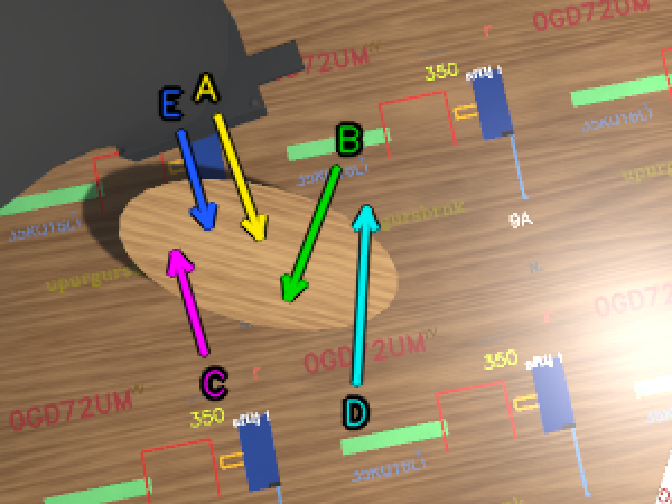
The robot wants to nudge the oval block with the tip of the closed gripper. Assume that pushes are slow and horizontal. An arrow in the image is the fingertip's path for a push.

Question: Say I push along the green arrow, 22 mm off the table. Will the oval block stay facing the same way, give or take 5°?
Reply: No.
